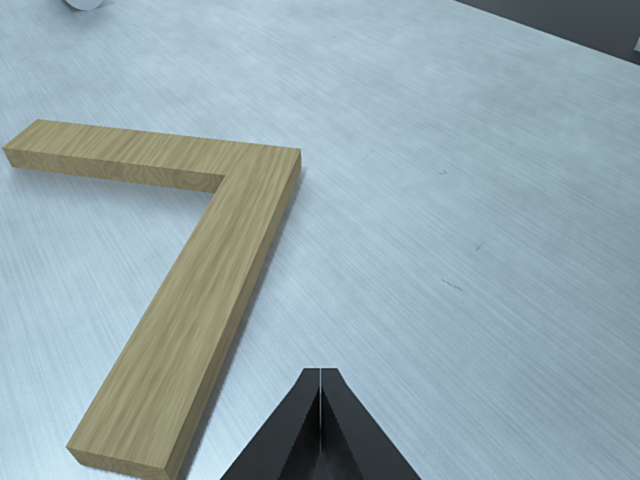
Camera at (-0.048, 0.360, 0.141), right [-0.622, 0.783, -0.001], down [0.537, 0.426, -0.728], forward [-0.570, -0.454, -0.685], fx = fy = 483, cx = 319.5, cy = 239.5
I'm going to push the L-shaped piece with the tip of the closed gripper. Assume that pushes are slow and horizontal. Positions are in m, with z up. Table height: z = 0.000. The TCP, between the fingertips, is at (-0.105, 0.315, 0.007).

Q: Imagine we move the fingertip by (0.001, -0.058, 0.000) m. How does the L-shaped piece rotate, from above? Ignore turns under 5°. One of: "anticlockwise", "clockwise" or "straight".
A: clockwise

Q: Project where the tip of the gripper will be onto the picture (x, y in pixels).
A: (188, 304)

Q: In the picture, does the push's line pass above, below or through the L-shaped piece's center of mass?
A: Below it

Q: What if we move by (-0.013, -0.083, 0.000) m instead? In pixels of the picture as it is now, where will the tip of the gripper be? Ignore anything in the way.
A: (176, 252)

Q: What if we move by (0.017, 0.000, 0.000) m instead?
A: (283, 441)
